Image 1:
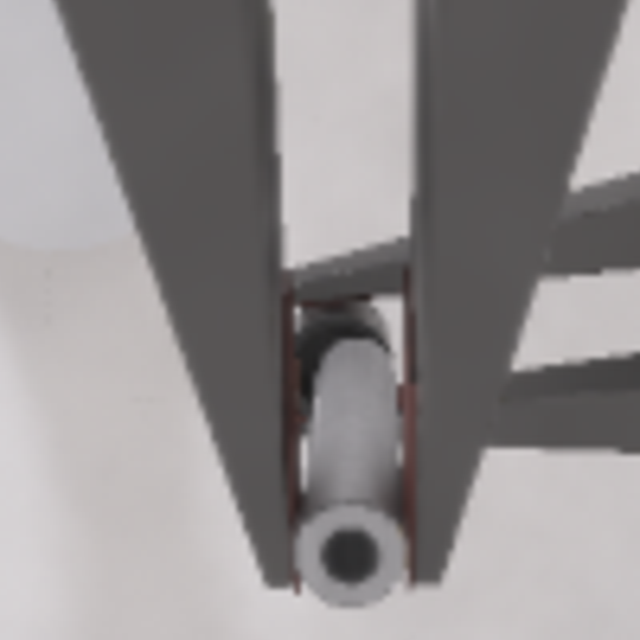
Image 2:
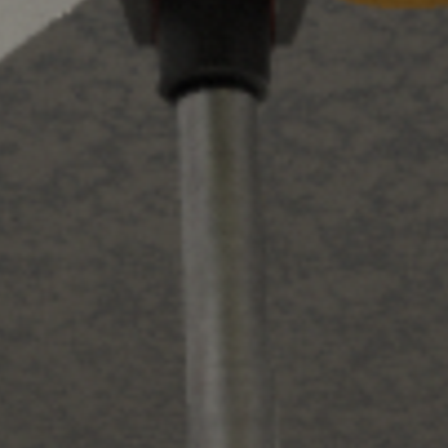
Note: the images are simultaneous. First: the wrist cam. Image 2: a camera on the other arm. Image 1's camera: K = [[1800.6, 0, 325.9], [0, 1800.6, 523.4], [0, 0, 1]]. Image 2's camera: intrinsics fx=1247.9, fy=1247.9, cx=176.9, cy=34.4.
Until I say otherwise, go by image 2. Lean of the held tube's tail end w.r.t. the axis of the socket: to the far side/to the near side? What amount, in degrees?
1° to the far side
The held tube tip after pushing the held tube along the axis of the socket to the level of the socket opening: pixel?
[217, 85]
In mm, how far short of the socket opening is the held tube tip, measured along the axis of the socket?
2.7 mm
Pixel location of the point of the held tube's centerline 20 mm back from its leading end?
[225, 263]
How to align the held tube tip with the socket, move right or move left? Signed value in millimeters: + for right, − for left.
-0.5
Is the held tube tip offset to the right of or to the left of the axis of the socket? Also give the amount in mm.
0.5 mm right
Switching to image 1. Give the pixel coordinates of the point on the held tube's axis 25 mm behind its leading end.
[355, 422]
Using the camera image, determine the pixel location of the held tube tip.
[357, 376]
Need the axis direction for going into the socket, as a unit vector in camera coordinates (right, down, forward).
[0.01, -0.24, 0.97]
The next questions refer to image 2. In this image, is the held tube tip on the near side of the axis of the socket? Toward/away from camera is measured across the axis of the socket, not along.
Yes
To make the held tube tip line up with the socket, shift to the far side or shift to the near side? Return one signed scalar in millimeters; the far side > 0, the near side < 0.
2.4
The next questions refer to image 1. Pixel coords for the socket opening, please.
[338, 370]
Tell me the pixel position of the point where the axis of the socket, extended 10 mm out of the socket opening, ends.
[337, 383]
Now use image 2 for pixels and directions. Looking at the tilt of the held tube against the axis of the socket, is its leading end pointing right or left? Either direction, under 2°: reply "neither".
Left
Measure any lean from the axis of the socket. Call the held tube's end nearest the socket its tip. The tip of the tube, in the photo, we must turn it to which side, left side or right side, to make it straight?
right
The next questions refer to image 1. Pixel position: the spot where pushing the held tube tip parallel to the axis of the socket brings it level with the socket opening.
[356, 372]
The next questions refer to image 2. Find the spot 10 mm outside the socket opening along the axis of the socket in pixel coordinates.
[213, 167]
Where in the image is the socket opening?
[213, 93]
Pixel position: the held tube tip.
[217, 105]
